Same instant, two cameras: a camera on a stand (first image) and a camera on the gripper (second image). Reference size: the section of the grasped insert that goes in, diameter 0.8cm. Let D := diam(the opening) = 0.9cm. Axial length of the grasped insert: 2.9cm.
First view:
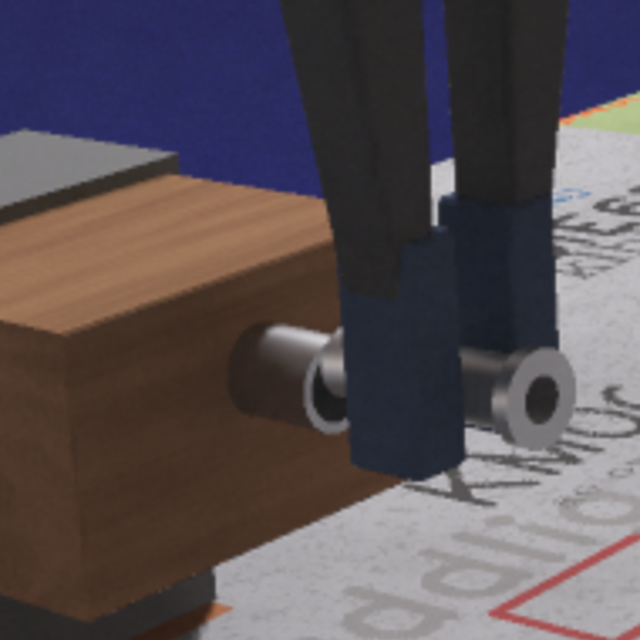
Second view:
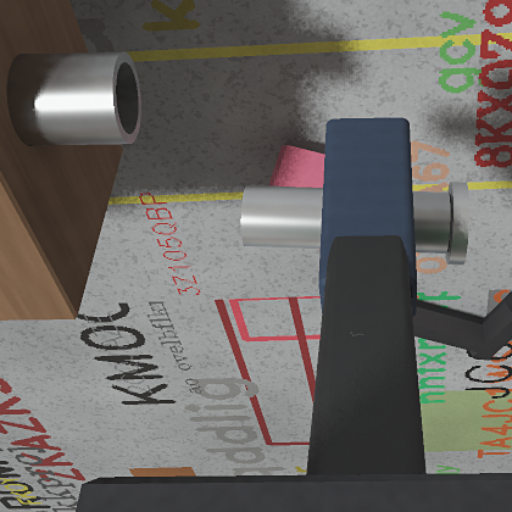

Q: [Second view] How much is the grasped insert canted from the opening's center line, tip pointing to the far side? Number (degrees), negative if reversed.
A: -0.6

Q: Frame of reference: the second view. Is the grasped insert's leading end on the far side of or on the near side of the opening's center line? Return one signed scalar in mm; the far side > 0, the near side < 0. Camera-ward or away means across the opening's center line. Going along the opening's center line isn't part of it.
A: +2.7

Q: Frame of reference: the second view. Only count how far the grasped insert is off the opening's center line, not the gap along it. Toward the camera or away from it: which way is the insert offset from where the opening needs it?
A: Away

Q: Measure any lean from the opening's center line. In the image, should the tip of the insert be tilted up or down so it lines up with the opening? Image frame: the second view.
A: down

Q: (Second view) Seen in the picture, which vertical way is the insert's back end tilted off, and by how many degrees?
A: Down, 3.0°

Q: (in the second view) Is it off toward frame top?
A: No

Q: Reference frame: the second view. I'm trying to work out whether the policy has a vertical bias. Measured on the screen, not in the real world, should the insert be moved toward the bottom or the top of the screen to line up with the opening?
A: Top
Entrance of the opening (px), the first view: (337, 385)
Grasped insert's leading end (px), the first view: (347, 361)
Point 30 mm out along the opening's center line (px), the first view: (536, 429)
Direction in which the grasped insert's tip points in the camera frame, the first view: [-0.69, -0.15, 0.71]
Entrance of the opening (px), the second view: (127, 98)
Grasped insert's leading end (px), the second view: (246, 215)
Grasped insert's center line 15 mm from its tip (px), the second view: (360, 219)
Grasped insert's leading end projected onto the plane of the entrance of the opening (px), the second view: (139, 217)
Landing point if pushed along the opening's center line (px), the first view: (256, 341)

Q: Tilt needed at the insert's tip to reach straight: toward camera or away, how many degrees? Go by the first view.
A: Toward, 3.0°

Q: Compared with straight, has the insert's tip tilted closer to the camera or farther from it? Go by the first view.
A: Farther from the camera.
